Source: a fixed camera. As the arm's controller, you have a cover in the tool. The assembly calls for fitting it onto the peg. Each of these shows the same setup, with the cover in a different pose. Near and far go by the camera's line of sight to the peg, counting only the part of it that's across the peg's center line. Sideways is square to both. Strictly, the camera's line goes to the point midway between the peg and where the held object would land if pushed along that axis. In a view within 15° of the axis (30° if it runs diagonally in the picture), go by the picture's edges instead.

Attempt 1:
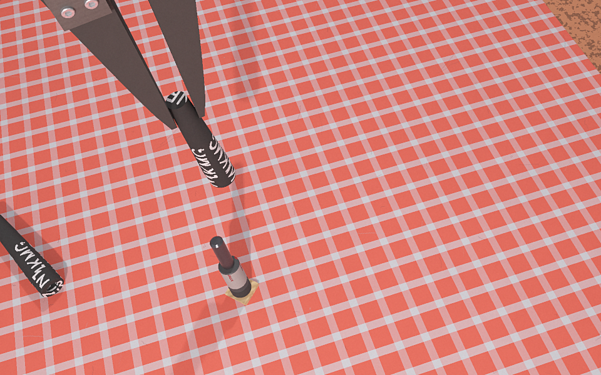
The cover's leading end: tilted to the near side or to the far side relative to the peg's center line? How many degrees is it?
Far side, 5°

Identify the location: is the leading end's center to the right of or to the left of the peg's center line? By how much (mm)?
Right, 20.0 mm
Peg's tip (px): (215, 240)
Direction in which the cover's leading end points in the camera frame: [0.19, 0.47, 0.86]

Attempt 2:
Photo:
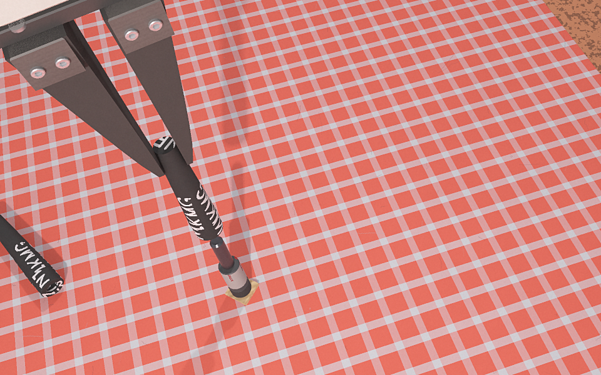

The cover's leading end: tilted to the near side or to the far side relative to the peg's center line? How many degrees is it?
0°

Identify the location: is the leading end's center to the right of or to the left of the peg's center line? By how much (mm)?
0.0 mm
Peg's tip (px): (215, 240)
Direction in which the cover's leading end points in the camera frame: [0.16, 0.58, 0.80]

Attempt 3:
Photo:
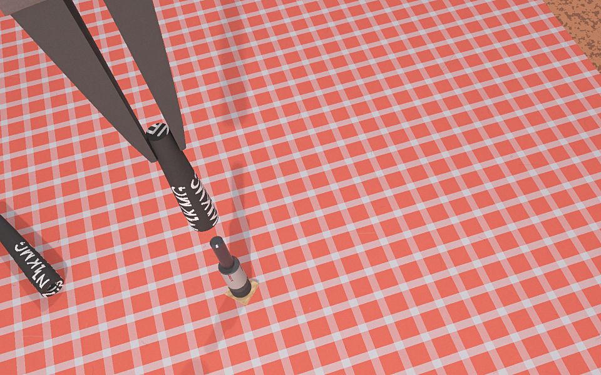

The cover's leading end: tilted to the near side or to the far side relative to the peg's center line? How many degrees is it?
0°

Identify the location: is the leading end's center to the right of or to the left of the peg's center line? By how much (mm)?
0.0 mm
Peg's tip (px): (215, 240)
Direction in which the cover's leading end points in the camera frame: [0.16, 0.58, 0.80]

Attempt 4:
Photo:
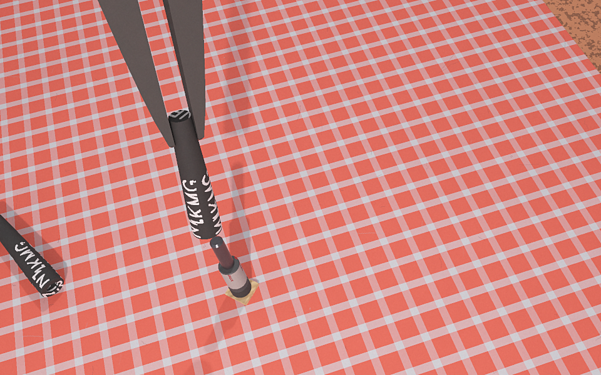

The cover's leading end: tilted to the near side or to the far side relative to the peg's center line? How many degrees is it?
Near side, 11°
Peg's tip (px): (215, 240)
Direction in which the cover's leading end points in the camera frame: [0.08, 0.77, 0.63]

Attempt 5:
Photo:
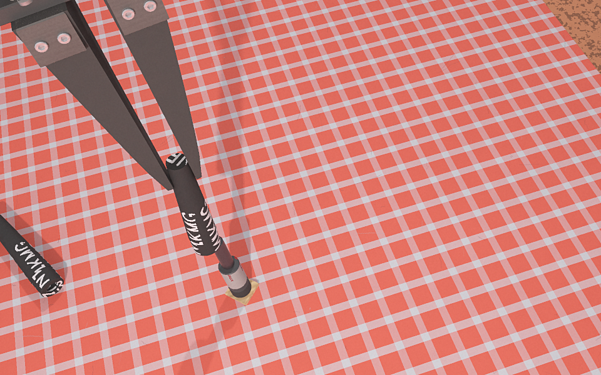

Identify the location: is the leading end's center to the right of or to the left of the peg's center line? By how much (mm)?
Left, 5.5 mm
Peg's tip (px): (215, 240)
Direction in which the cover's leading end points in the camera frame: [0.07, 0.61, 0.79]

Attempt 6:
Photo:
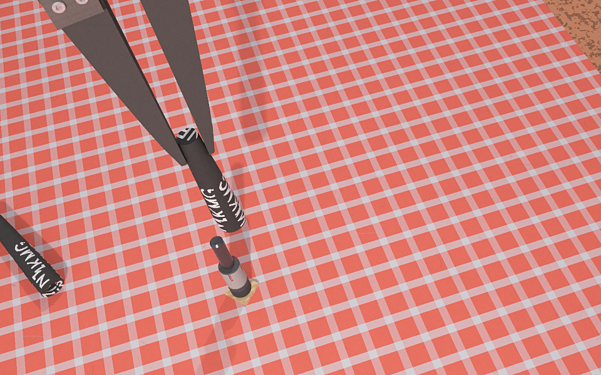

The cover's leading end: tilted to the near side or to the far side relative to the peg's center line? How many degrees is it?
Near side, 2°

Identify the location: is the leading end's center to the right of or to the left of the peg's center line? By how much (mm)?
Right, 13.4 mm
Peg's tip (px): (215, 240)
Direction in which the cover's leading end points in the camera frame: [0.20, 0.58, 0.79]

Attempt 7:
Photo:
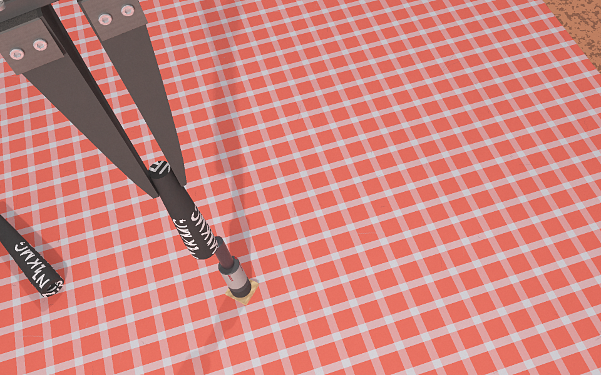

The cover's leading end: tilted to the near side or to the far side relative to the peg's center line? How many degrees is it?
0°

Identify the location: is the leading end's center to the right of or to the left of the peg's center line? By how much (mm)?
Left, 7.6 mm
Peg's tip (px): (215, 240)
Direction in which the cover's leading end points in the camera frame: [0.16, 0.58, 0.80]
